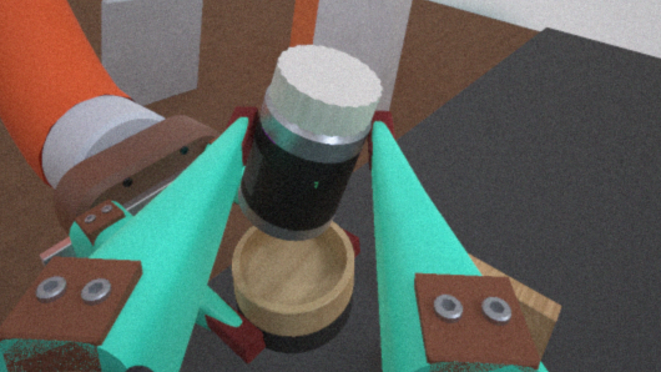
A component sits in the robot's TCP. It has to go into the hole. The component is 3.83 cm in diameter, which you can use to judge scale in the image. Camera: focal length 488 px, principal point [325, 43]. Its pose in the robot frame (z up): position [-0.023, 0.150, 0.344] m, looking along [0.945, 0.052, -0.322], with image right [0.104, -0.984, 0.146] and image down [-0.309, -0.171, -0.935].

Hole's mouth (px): [293, 256]
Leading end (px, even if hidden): [285, 203]
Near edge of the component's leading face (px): [286, 239]
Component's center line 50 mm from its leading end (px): [321, 101]
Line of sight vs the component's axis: 45.0°
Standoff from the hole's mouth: 21.7 mm
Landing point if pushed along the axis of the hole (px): [287, 243]
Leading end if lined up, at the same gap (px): [292, 215]

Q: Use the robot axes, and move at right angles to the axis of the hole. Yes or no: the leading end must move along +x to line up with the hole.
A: No

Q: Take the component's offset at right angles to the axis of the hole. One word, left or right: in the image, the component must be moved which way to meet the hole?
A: right

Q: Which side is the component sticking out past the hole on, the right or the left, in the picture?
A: left

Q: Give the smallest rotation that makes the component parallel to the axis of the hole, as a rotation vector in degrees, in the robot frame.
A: [-16, -1, -2]

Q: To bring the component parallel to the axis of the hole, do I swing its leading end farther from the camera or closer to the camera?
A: Closer

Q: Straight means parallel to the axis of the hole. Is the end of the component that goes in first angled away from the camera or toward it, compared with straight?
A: away

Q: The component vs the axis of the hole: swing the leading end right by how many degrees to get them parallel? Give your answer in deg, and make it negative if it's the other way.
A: 16.0

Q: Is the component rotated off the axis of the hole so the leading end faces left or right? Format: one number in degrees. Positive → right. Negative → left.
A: -16.0

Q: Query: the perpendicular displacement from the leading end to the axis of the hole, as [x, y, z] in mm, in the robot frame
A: [-6.1, -3.6, -0.4]

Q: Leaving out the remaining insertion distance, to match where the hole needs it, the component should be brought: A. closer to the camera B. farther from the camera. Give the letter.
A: A

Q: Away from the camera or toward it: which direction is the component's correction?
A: Toward the camera.
